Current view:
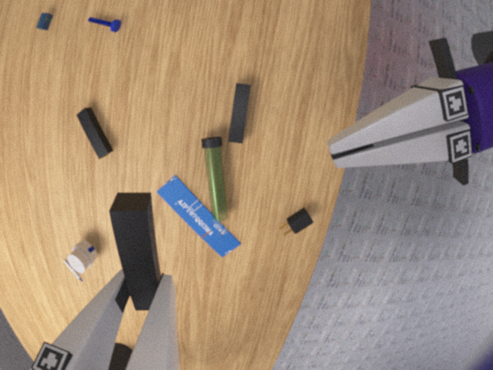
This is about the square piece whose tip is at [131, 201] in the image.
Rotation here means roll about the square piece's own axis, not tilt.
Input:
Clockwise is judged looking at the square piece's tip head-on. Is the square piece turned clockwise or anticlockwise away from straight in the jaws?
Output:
Anticlockwise
